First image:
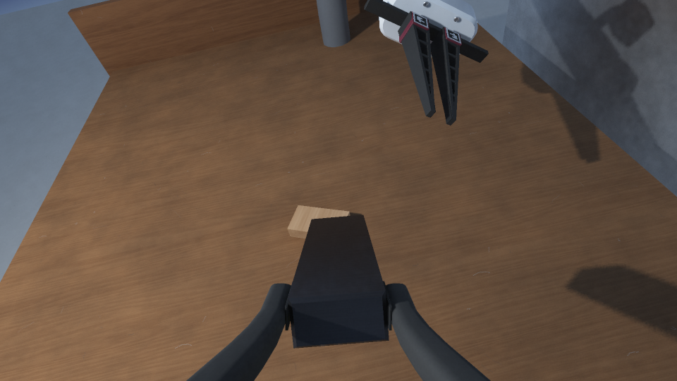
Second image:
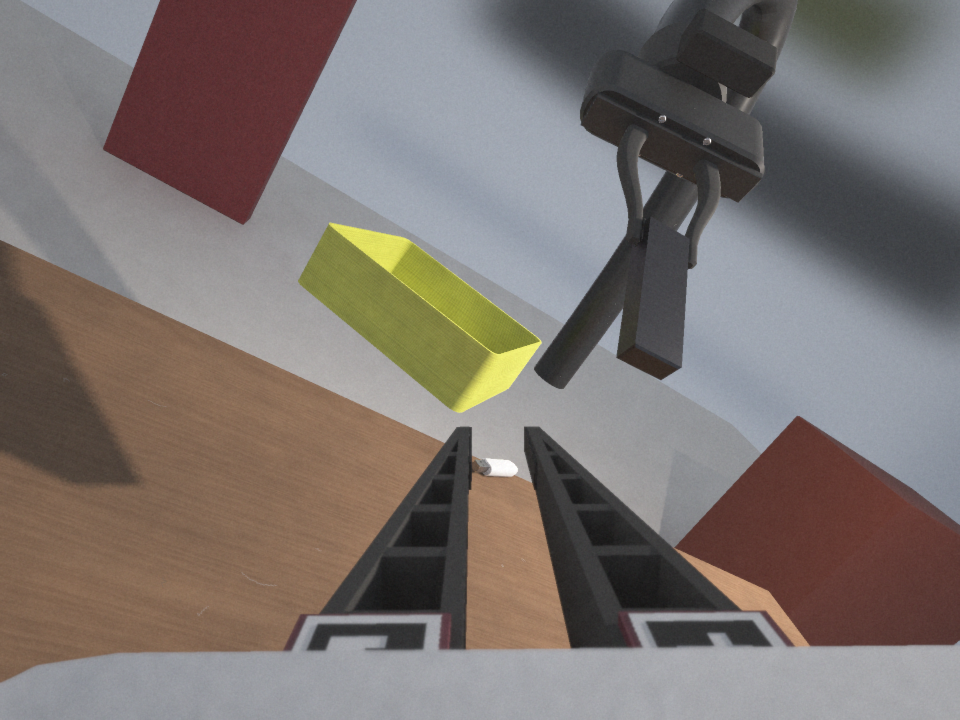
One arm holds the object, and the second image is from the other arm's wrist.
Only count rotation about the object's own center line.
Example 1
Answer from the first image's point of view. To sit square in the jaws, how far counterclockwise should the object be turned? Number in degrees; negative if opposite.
-5.0
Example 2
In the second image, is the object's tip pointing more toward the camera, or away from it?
Toward
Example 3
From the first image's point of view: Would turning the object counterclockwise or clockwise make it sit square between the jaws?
Clockwise
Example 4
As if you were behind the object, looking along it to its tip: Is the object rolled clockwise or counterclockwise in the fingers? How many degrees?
Counterclockwise, 5.0 degrees
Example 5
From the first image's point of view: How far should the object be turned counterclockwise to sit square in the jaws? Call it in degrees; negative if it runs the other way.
-5.0
